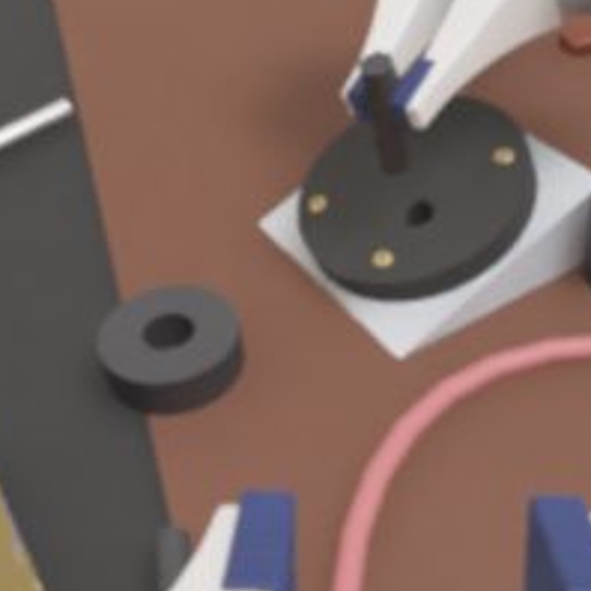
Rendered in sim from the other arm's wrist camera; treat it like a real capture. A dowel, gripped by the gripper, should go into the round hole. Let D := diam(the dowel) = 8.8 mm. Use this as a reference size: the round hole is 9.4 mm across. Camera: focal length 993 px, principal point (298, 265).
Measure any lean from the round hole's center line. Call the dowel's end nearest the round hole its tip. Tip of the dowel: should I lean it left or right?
Right.
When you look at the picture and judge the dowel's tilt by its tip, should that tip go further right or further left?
The tip should go further right.
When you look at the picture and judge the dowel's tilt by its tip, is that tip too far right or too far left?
The tip is too far left.
